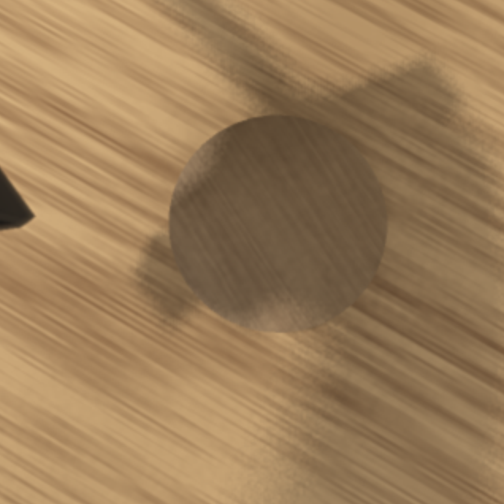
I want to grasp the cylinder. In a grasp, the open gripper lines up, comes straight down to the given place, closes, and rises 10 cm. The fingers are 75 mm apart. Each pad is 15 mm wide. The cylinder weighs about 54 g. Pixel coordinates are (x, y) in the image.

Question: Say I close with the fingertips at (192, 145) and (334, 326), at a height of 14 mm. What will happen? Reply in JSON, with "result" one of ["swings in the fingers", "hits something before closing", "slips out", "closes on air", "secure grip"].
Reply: {"result": "secure grip"}
